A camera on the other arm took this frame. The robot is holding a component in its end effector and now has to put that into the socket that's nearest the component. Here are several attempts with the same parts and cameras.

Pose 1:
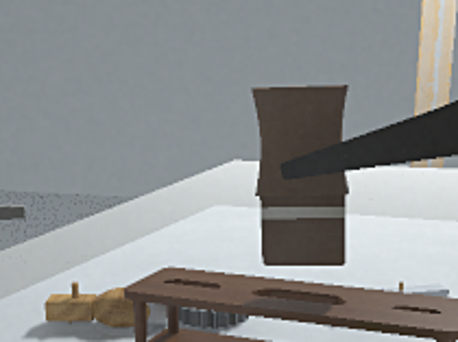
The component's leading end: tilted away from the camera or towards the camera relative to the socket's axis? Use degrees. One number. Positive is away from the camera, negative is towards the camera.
0

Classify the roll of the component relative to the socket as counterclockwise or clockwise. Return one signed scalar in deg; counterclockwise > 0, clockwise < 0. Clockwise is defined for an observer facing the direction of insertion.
14
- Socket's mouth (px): [299, 295]
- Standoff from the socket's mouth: 11.3 mm

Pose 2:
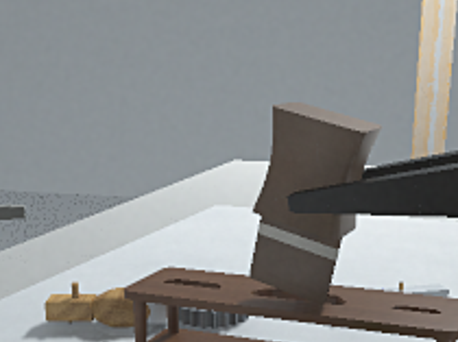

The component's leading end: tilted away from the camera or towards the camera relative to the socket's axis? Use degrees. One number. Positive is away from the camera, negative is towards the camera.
7

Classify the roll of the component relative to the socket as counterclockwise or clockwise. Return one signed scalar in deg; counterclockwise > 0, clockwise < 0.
-5
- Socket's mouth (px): [299, 295]
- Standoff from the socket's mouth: 3.6 mm

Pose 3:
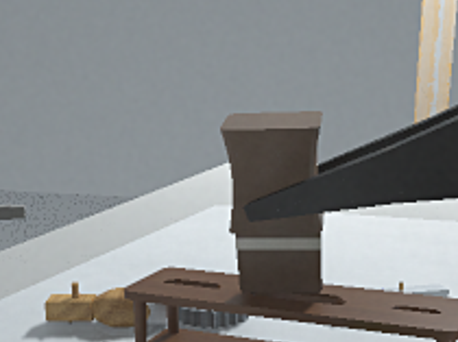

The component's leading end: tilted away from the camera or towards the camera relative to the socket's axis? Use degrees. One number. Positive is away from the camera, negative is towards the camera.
11

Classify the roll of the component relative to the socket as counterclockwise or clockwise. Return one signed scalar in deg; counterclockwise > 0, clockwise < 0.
14
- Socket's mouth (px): [299, 295]
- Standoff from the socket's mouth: 1.3 mm

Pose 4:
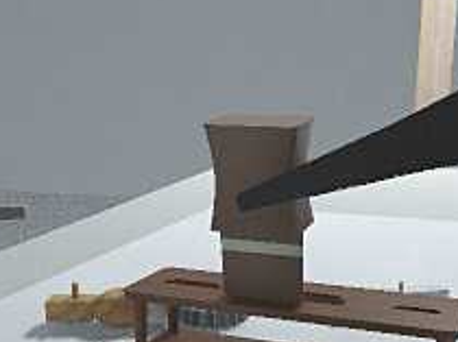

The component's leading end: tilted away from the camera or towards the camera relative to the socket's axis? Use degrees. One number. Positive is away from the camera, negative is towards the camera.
6

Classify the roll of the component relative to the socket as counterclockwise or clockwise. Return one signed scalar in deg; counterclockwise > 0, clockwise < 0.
0
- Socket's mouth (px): [299, 295]
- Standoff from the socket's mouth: 0.5 mm

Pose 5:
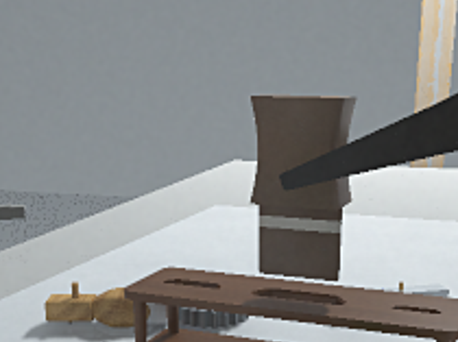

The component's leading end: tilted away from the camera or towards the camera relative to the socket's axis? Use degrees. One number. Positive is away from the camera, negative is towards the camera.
0

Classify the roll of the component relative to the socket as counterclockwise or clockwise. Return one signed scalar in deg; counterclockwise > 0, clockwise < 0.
0
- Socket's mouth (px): [299, 295]
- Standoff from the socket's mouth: 8.0 mm

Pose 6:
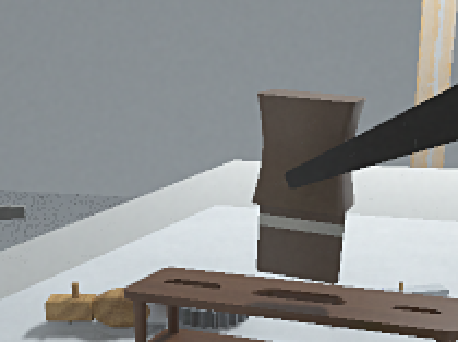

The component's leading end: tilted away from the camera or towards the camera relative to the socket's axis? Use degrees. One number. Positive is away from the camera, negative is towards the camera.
4

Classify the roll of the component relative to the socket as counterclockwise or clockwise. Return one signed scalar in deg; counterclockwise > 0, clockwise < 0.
2
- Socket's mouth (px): [299, 295]
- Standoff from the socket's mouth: 8.7 mm
